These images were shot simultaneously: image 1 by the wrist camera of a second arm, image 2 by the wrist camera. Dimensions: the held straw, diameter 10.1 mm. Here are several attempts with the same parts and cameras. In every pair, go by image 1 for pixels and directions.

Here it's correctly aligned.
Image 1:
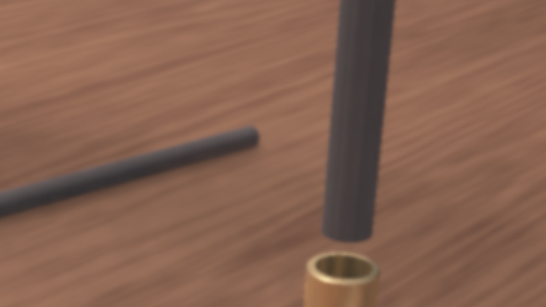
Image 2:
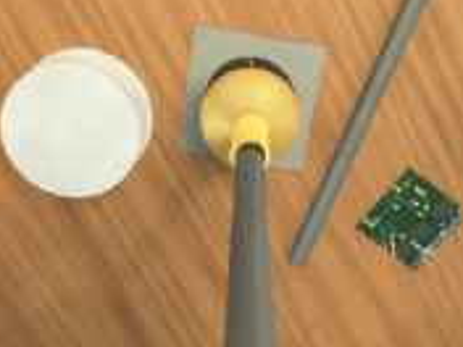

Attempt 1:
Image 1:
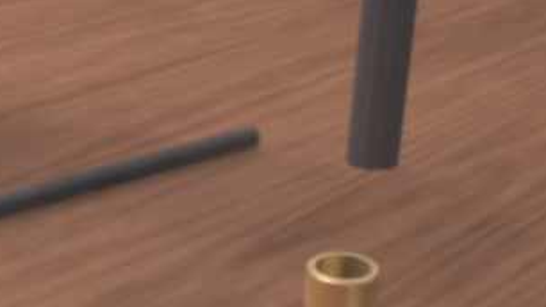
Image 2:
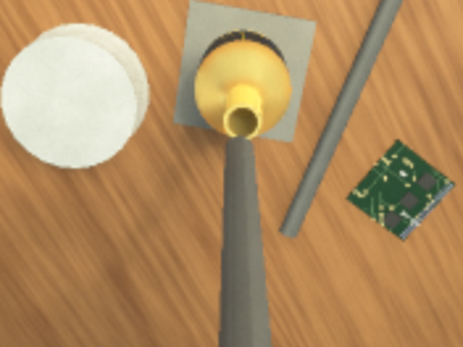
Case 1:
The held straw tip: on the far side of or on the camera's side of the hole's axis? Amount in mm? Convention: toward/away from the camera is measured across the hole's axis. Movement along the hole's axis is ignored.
Far side, 1 mm
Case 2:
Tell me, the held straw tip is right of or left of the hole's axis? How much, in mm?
Right, 4 mm
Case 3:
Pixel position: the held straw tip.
[371, 162]
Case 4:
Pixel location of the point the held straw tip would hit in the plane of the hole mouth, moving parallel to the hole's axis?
[361, 266]

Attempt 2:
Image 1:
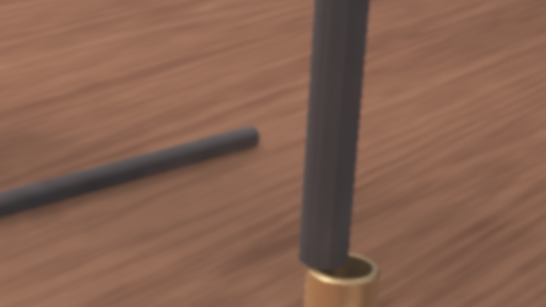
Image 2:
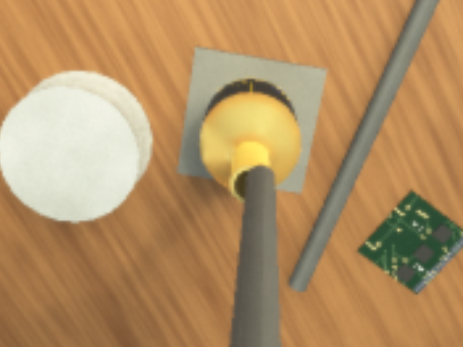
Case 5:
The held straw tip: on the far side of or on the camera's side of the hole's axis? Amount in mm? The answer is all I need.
Far side, 2 mm
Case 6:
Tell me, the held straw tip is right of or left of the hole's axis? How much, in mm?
Left, 4 mm
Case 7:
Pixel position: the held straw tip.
[323, 257]
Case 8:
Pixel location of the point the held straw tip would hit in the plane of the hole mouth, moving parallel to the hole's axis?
[322, 261]

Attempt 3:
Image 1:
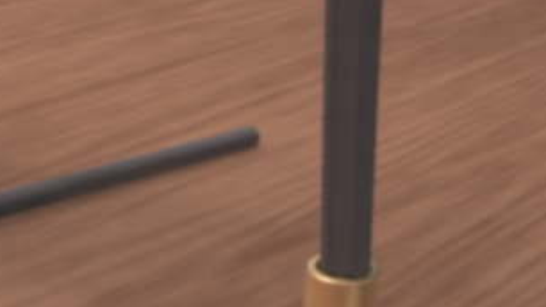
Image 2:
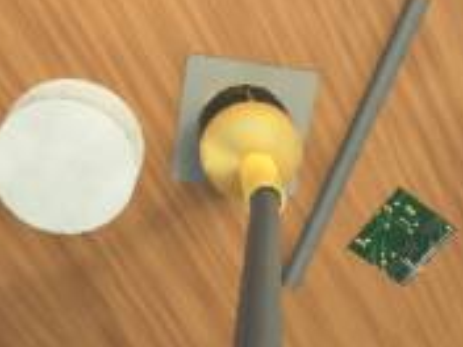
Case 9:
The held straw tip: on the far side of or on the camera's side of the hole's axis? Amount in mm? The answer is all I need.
0 mm
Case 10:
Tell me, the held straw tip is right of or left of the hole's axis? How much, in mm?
0 mm
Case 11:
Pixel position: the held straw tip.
[345, 260]
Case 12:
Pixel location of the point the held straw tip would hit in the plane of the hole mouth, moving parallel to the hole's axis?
[344, 267]
